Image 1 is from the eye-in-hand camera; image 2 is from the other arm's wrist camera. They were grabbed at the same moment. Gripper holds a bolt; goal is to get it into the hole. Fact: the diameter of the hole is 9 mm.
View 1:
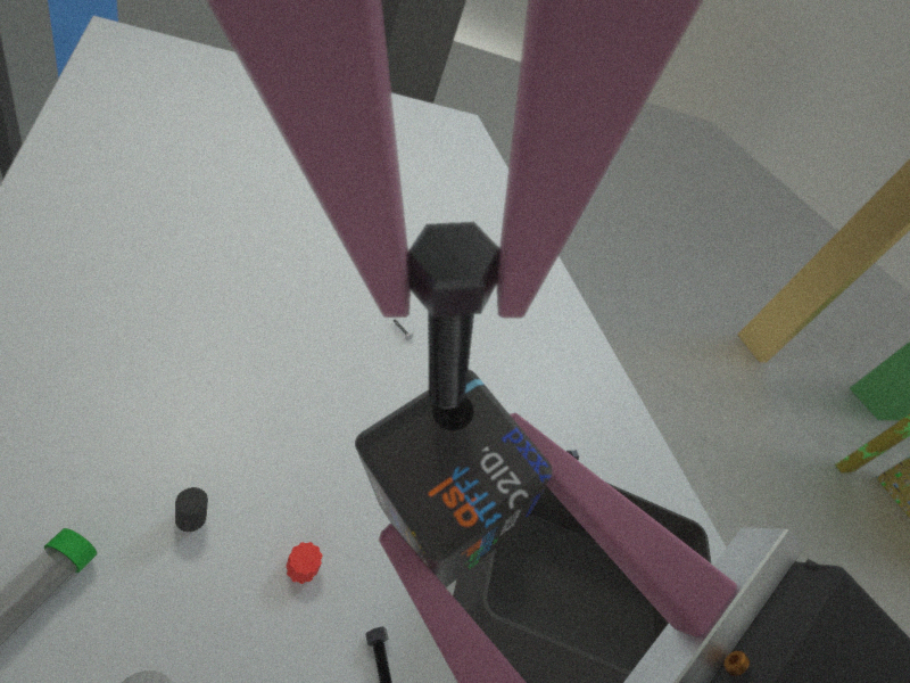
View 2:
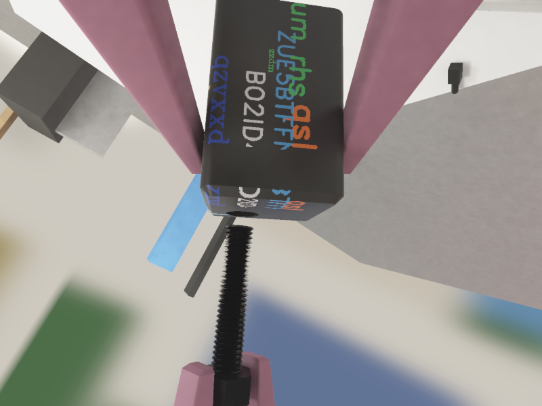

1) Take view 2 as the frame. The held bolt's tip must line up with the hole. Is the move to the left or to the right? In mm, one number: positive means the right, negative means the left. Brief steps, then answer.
Tip at [239, 226], hole at [242, 214]
Gap along the axis ≈ 3.1 mm
Pushed straight in, it lands at [240, 215]
Its miss has a component of 2.1 px to the left
Scale that way ≈ 3.63 px/mm
Offset = 2.1 / 3.63 = 0.6 mm
Answer: 0.6

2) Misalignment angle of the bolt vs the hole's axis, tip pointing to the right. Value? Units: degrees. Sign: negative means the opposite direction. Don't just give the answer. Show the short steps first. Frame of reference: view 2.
Tip at [239, 226]
30 mm back along its center line: [229, 340]
If it were straight, that would be at [233, 341]
The difference has a component of 4.2 px to the left
At about 3.86 px/mm, that's 4.2 / 3.86 = 1.1 mm
Its rear end leans asin(1.1 / 30) = 2° that way, so its tip points to the right
Answer: 2

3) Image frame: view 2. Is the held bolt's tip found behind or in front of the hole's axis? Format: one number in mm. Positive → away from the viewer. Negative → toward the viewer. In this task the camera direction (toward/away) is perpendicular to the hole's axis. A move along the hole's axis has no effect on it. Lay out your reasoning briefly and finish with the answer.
View 2: tip at [239, 226], hole at [242, 214]
View 1: tip at [446, 393], hole at [453, 411]
Let g be the gap along the axis, d the offset away from view 2's camera, and s the offset to the right in view 2
s ≈ -0.6 mm
In view 2 it looks 3.5 mm out along the axis: 0.99 g + 0.16 d = 3.5
In view 1 it looks 3.7 mm out along the axis: 0.4 g + 0.71 d - 0.58 s = 3.7
Solving: g = 3.1 mm, d = 3.0 mm
Answer: 3.0

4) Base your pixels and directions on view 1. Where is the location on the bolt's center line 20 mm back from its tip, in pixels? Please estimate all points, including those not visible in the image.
[449, 342]

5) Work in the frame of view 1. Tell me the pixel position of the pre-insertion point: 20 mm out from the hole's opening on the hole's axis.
[454, 366]

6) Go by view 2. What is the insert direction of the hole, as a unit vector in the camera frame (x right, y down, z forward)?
[0.04, -0.98, 0.20]

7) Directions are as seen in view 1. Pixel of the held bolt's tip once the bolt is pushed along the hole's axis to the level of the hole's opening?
[446, 399]

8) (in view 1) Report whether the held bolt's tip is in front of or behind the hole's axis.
Behind

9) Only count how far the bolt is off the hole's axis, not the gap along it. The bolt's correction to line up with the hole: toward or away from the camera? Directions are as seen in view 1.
Toward
